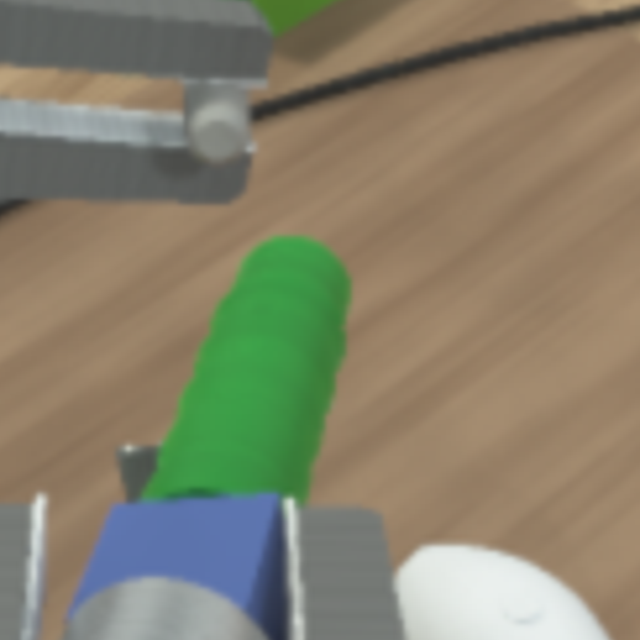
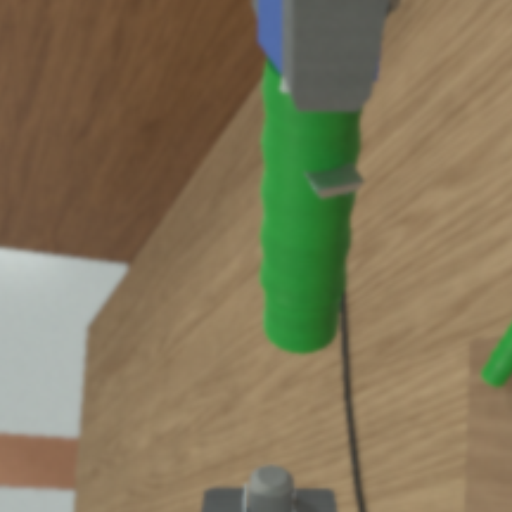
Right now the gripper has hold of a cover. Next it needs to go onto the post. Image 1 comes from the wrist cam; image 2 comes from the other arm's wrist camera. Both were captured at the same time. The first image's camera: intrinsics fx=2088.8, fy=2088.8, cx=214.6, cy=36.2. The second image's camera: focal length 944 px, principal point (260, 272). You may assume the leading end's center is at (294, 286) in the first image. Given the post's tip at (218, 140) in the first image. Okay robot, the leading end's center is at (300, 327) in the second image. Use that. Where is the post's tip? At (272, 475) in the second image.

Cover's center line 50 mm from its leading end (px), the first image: (194, 595)
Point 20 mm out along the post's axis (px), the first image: (220, 235)
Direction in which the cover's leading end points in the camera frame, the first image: [0.18, -0.34, 0.92]
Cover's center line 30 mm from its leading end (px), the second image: (310, 163)
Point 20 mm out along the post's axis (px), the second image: (280, 372)
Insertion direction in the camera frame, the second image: [-0.05, 0.85, 0.53]
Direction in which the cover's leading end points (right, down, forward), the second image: [-0.01, 0.73, 0.69]
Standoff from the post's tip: 22.7 mm
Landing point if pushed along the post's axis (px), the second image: (290, 443)
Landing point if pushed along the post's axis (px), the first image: (284, 175)

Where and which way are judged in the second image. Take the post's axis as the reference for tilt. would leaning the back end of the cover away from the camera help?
yes

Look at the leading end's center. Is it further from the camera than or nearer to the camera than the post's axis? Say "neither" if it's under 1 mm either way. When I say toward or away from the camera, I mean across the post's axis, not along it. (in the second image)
Further

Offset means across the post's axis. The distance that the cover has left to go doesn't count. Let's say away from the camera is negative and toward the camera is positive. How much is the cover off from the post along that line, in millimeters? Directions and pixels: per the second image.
-7.7 mm
